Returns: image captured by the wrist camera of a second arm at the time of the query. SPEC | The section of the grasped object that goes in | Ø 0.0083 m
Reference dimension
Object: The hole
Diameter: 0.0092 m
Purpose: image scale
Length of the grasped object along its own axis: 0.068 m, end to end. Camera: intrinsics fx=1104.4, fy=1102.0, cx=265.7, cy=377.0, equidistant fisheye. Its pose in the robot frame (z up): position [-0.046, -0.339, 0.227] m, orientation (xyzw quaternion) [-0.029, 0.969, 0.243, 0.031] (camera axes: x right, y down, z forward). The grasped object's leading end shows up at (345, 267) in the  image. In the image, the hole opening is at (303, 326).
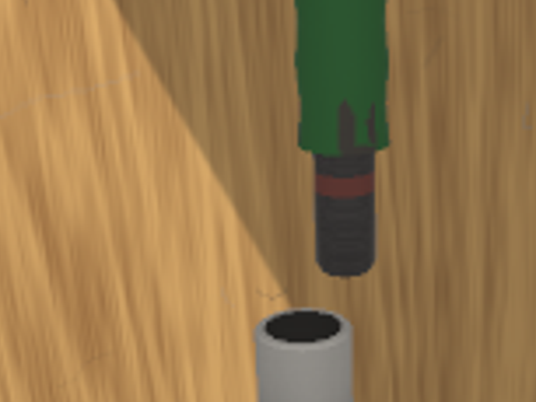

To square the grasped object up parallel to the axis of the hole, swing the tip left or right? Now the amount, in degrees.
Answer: 0°
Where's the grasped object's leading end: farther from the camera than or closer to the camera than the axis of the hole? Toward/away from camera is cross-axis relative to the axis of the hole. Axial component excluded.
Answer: farther
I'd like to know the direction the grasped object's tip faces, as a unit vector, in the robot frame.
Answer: [-0.08, 1.00, 0.02]
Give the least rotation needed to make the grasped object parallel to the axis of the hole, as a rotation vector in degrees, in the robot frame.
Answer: [0, 0, 0]
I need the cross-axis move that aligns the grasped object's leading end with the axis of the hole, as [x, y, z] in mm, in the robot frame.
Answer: [5.1, 0.1, 19.3]
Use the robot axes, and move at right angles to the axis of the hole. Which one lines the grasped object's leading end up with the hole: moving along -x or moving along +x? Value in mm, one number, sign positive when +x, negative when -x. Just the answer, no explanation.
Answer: 5
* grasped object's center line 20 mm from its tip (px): (343, 127)
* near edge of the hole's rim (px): (302, 342)
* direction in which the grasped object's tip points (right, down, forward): [0.04, 0.89, 0.45]
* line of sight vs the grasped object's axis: 69°
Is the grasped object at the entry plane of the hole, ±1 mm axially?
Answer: yes
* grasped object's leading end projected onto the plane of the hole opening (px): (345, 268)
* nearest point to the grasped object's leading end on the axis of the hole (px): (303, 325)
